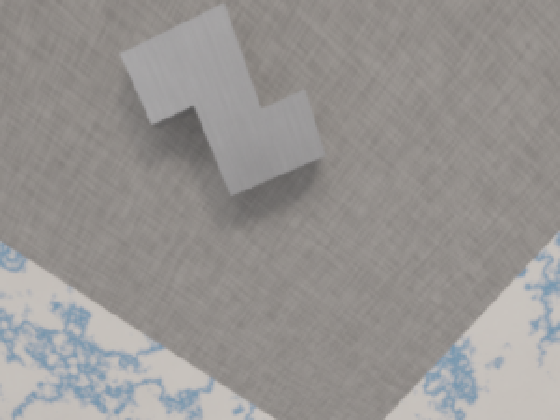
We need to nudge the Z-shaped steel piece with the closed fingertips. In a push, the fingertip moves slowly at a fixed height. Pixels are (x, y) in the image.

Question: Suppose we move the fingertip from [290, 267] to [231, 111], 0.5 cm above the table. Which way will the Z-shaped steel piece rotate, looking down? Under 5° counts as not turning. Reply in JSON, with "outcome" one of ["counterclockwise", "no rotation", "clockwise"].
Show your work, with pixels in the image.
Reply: In the image, it goes mostly up.
The center of mass is at [229, 109].
The push's line passes through the center of mass.
Pushing up, through the center of mass, slides it with almost no turn.
Answer: {"outcome": "no rotation"}
